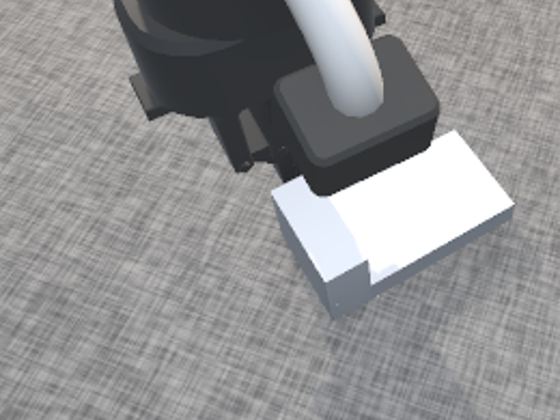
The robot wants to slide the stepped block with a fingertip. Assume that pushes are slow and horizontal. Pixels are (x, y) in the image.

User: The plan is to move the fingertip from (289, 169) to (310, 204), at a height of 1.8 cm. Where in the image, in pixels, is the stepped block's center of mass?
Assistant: (377, 224)

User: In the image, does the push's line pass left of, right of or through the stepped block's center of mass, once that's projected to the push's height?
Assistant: Left of it

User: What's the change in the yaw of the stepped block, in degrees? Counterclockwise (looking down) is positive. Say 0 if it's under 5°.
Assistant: 13
